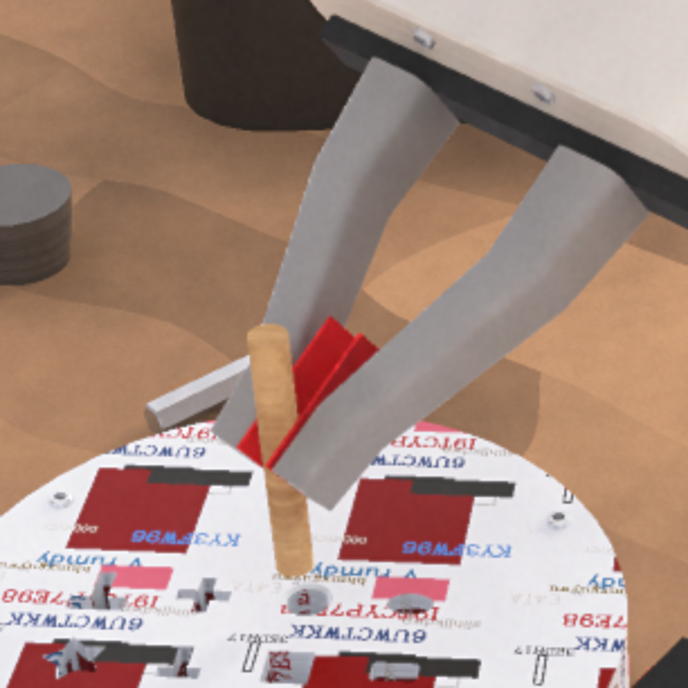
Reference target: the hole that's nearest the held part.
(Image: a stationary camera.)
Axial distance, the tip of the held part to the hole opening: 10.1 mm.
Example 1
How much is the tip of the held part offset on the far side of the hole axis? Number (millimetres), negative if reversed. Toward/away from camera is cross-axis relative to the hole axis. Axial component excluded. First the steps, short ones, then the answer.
Lower end at (294, 564), hole at (306, 599)
Gap along the axis ≈ 10.1 mm
Pushed straight in, it lands at (299, 602)
Its miss has a component of 1.5 px toward the camera
Scale that way ≈ 3.07 px/mm
Offset = 1.5 / 3.07 = 0.5 mm
Final answer: -0.5
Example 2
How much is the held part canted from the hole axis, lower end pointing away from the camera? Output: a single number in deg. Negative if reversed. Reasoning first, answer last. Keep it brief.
Lower end at (294, 564)
50 mm back along its center line: (271, 366)
If it were straight, that would be at (269, 366)
The difference has a component of 0.5 px toward the camera
At about 2.92 px/mm, that's 0.5 / 2.92 = 0.2 mm
Its tail end leans asin(0.2 / 50) = 0° that way
Final answer: 0
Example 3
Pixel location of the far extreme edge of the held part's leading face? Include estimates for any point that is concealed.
(293, 553)
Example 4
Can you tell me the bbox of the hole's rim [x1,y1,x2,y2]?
[285, 585, 328, 613]
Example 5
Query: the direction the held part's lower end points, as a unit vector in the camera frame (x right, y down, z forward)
[-0.01, 0.79, 0.62]
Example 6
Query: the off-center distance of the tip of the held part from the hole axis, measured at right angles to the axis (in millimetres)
1.6 mm
